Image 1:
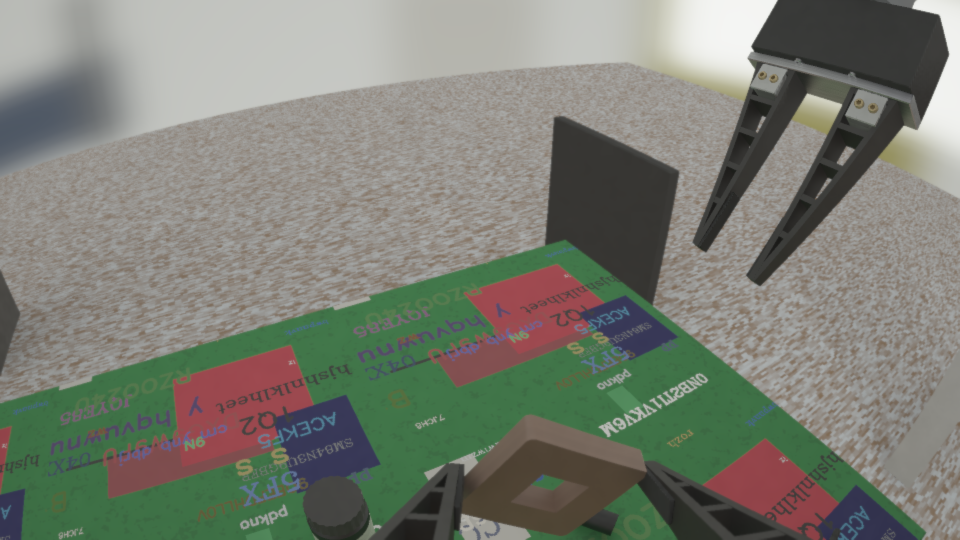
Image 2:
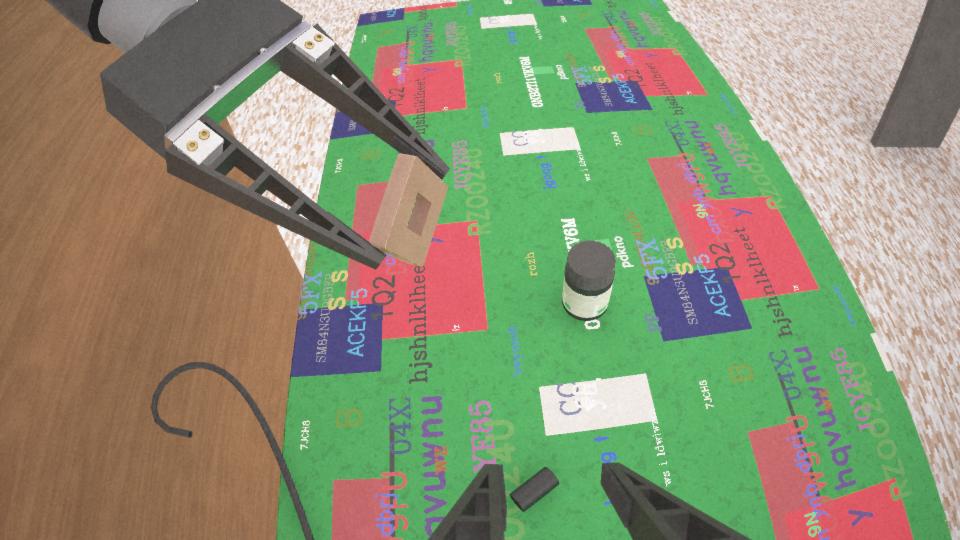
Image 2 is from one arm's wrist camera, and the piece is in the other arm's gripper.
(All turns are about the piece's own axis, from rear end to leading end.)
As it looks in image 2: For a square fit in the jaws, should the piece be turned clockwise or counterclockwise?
Clockwise
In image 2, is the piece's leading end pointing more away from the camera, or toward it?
Toward
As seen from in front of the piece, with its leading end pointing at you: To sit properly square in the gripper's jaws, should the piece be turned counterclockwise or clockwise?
Clockwise
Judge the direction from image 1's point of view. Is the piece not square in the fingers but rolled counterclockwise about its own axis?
No
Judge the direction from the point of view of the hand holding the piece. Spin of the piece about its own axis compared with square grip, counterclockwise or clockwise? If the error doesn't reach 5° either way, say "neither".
Clockwise
